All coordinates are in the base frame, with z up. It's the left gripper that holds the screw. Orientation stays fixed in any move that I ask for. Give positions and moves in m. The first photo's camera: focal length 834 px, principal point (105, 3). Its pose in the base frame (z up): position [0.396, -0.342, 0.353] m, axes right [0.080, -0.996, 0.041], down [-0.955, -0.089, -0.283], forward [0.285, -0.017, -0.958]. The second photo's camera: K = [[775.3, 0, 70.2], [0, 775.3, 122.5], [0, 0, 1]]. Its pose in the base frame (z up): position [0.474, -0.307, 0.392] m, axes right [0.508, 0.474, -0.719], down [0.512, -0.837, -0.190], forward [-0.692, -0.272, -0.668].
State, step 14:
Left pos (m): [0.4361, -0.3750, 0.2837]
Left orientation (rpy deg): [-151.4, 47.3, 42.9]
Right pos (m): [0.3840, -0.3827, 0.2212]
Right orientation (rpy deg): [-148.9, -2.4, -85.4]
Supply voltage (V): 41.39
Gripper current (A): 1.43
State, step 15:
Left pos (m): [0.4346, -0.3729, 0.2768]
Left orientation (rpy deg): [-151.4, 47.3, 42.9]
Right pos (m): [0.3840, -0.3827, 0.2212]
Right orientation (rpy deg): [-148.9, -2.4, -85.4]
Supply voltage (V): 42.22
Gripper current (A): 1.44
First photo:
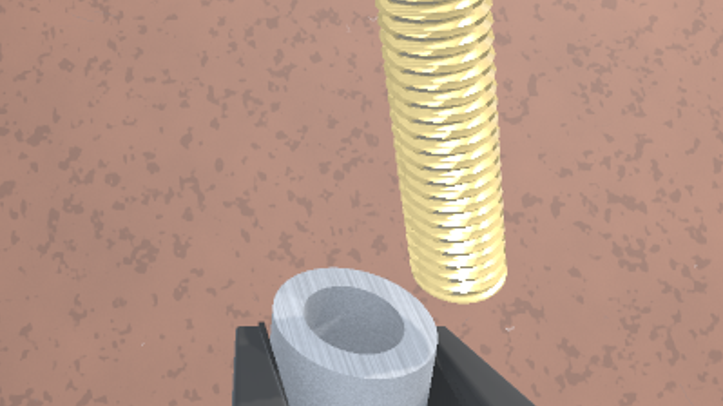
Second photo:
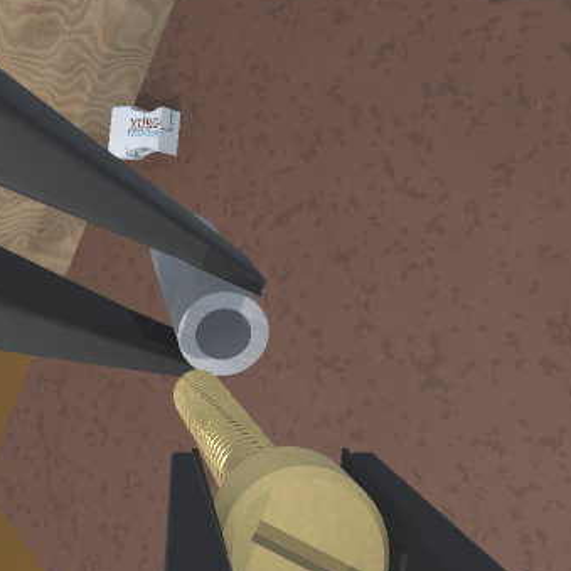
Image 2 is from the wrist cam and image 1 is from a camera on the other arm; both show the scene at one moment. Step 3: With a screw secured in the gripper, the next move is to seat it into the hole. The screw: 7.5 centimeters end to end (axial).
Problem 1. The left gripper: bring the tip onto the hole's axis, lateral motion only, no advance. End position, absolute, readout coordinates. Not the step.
[0.4348, -0.3607, 0.2748]
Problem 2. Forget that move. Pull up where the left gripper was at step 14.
[0.4361, -0.3750, 0.2837]
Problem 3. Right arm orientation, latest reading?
[-148.9, -2.4, -85.4]
